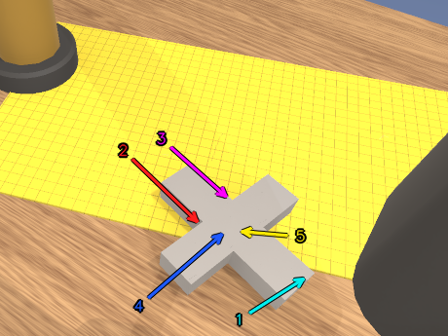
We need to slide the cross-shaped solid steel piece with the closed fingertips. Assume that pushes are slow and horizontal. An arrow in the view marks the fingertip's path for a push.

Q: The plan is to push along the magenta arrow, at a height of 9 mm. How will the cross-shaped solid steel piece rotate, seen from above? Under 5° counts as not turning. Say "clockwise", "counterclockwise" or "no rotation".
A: no rotation
